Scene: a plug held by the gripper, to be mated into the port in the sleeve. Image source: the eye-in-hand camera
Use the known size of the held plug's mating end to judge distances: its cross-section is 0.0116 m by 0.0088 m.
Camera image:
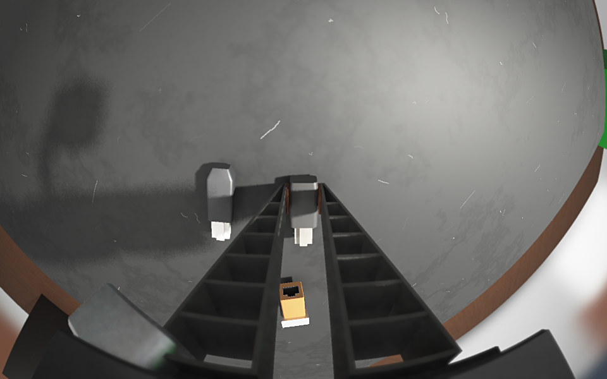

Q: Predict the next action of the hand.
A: Swing the plug's rear end 3° to the left, pivoting on its tip. Roll it 9° anticlockwise, as seen from its rear end. Shift the plug 13 mm to the left and 9 mm toward the viewer. Then push it straight in.

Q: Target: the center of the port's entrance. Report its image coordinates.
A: (290, 290)

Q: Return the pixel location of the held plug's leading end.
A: (303, 240)

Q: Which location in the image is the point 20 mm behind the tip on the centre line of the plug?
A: (303, 217)

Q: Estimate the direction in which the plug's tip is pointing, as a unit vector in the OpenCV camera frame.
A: [0.00, 0.89, 0.46]

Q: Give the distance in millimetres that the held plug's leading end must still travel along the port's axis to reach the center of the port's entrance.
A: 42 mm

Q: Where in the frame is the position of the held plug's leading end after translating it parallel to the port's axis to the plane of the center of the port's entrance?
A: (305, 280)
